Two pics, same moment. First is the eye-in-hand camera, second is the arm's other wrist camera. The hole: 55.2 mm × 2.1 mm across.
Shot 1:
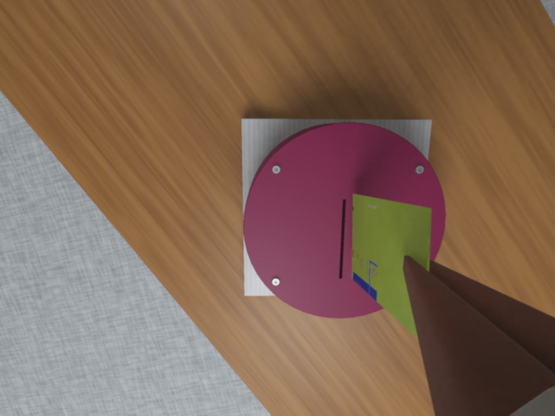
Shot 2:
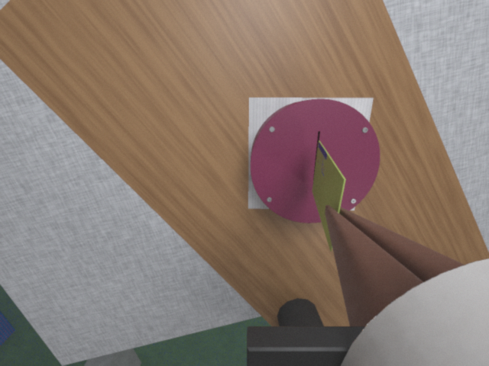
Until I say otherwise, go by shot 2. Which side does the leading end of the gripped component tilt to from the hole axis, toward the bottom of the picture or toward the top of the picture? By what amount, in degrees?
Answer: 7 deg up
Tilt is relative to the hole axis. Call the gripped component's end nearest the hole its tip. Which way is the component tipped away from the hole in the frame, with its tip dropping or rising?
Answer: rising
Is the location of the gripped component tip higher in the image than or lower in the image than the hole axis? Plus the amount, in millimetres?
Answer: 6.3 mm lower
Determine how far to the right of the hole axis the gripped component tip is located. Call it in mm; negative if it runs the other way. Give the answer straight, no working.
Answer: -3.6
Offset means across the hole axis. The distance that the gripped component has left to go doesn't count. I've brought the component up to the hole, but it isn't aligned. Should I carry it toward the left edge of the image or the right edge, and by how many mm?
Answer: The right edge, 3.6 mm
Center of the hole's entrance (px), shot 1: [342, 240]
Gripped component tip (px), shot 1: [352, 236]
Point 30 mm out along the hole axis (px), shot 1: [353, 256]
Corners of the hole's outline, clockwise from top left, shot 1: [342, 199], [346, 199], [342, 278], [339, 278]
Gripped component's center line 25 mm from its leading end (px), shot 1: [368, 245]
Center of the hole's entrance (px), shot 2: [316, 158]
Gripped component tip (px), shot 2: [315, 167]
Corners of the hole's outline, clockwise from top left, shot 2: [318, 131], [320, 131], [314, 183], [312, 183]
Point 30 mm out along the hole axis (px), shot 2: [325, 165]
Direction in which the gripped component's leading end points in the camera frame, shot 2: [0.12, -0.41, 0.90]
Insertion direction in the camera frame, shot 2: [0.03, -0.30, 0.95]
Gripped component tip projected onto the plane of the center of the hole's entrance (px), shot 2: [312, 164]
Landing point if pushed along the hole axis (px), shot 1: [348, 230]
